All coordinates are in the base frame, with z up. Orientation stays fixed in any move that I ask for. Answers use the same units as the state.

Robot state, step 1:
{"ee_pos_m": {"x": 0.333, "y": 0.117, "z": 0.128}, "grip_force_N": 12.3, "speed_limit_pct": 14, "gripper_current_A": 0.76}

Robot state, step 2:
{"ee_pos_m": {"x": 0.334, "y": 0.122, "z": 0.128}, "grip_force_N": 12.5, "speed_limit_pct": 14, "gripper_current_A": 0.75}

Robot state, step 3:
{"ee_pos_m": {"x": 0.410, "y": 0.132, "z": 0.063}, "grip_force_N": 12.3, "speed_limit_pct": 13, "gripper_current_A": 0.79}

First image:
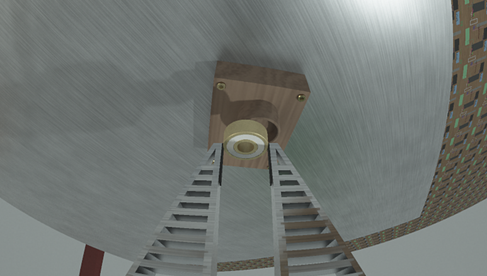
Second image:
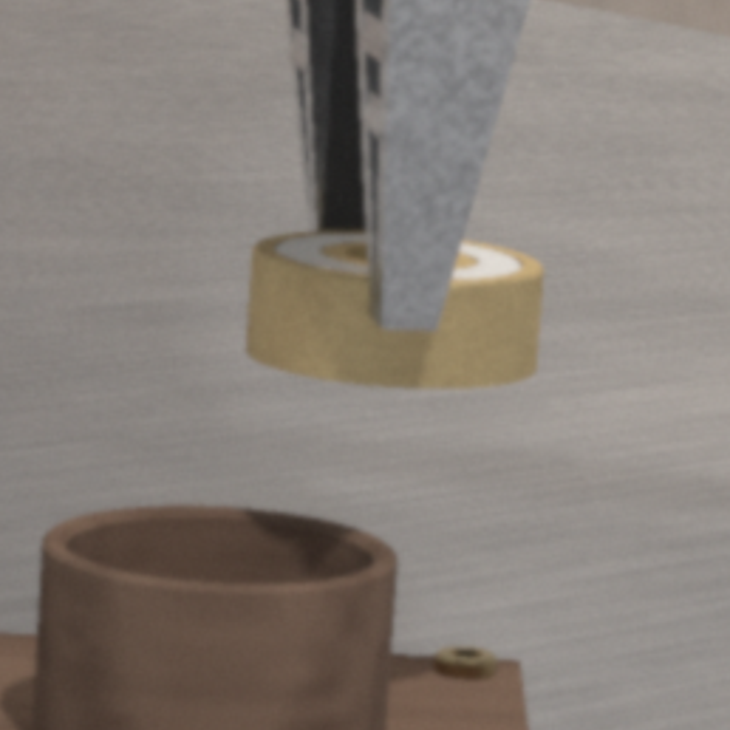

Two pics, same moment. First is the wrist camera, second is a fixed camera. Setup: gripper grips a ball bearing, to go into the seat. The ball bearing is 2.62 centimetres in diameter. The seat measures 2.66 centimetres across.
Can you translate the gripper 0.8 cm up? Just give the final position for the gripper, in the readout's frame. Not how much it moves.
{"x": 0.410, "y": 0.132, "z": 0.071}
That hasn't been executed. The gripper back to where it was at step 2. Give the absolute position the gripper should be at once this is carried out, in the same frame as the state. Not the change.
{"x": 0.334, "y": 0.122, "z": 0.128}
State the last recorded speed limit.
13%
